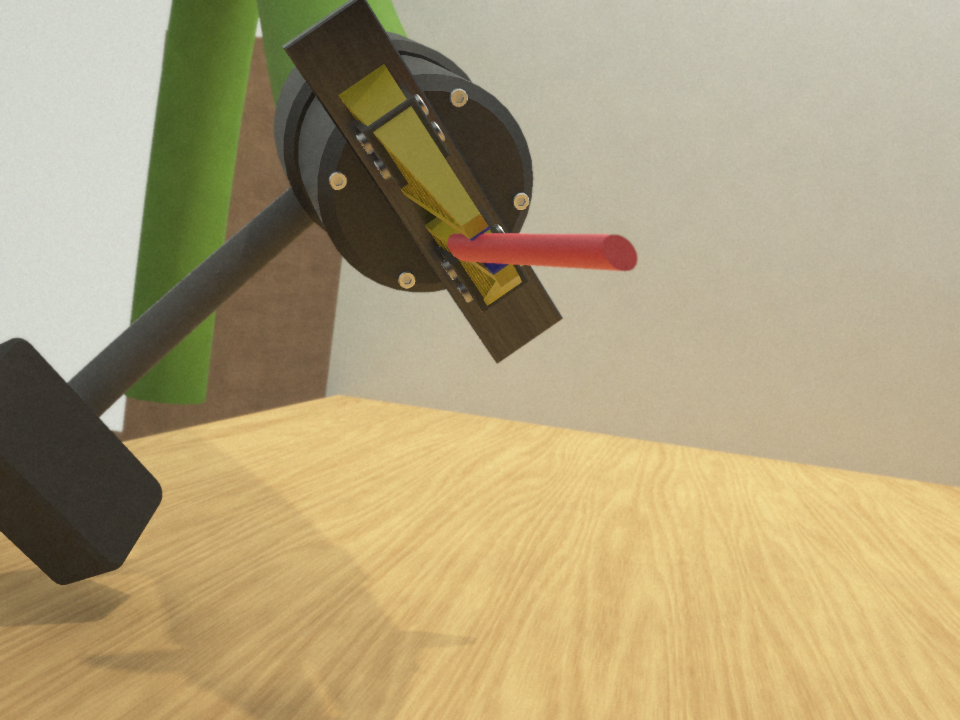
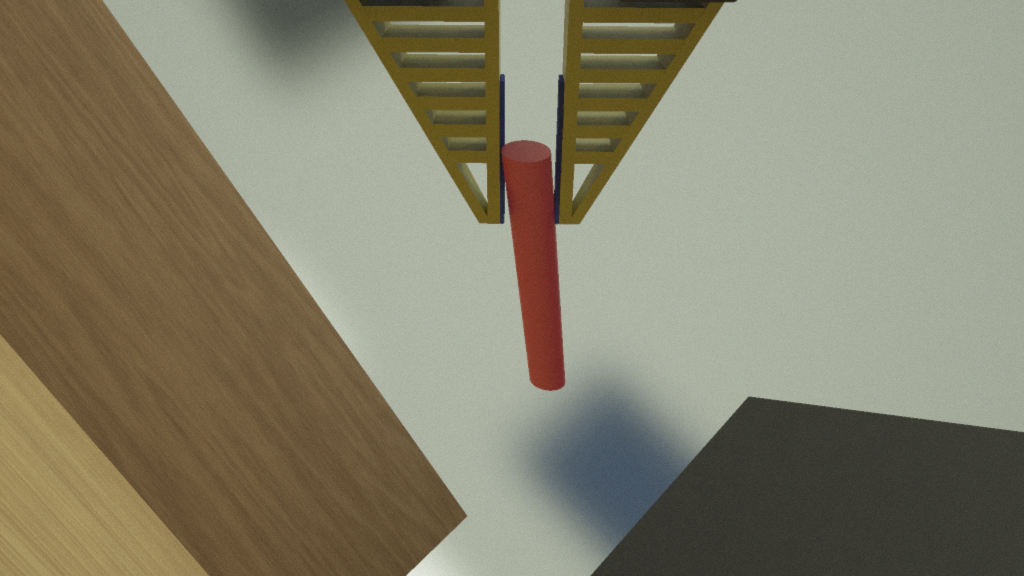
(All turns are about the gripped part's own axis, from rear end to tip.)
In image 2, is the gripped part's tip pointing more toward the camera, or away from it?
Away

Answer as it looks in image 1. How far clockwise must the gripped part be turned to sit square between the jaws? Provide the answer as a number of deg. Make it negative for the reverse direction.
+18

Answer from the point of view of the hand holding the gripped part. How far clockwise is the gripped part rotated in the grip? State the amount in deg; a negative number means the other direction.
+18

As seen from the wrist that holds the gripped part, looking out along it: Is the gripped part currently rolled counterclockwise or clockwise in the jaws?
Clockwise
